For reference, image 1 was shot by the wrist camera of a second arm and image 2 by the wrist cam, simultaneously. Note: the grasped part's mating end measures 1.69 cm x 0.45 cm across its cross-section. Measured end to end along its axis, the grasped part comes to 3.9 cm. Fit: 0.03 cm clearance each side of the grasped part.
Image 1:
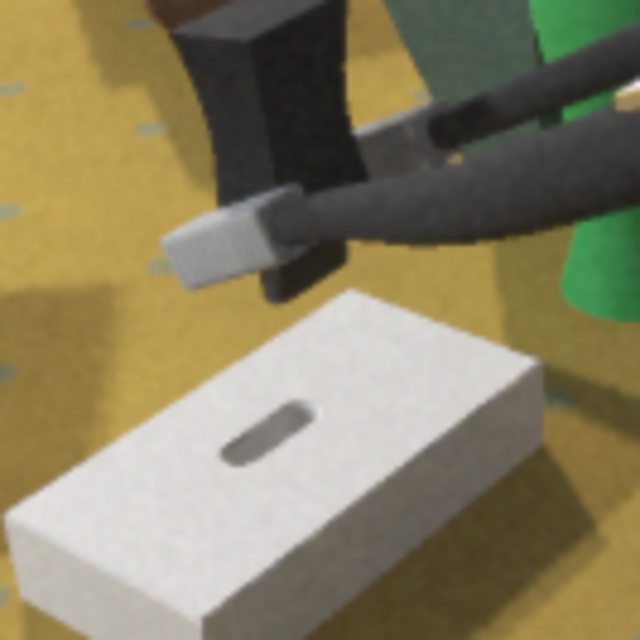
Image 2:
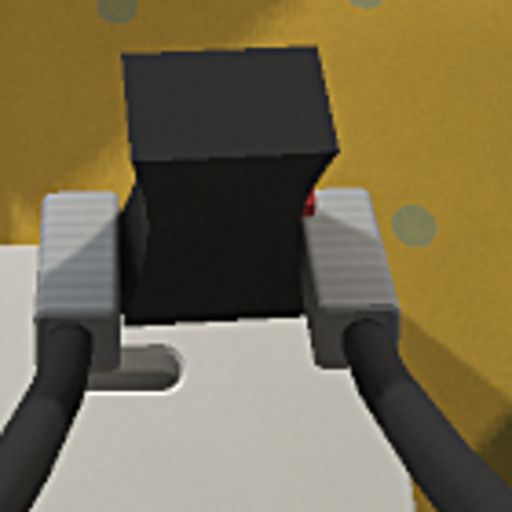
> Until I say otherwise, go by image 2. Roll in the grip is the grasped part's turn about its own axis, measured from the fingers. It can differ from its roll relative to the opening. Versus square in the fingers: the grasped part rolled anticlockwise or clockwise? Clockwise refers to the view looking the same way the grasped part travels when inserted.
Anticlockwise

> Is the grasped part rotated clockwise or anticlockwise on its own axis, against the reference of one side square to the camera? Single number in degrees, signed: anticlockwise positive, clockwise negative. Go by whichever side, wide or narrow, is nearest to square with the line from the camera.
12

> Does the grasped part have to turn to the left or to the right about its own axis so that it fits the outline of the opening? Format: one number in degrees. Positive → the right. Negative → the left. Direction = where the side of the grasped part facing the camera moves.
-4

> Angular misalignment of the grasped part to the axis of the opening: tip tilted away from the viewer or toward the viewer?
Toward

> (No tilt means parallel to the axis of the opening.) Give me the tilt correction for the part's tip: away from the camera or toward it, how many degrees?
Away from the camera, 7°

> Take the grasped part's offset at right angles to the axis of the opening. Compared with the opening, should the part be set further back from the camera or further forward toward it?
Further forward

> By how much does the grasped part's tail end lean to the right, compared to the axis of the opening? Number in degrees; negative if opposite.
1

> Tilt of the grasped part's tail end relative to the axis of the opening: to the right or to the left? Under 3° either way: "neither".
neither
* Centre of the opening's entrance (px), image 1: [271, 431]
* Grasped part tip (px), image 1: [307, 280]
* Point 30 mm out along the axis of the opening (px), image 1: [250, 248]
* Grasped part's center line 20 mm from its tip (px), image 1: [284, 148]
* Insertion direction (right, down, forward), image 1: [0.07, 0.84, 0.53]
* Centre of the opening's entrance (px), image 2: [114, 369]
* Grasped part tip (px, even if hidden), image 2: [205, 301]
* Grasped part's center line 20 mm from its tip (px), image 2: [215, 207]
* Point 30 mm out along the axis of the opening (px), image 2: [113, 271]
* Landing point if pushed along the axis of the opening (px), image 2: [199, 362]
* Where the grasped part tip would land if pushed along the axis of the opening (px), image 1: [318, 394]

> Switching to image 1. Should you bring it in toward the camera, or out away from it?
In toward the camera

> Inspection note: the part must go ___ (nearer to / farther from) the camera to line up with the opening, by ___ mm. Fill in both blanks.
Nearer to, 8.3 mm

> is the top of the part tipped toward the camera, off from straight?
no
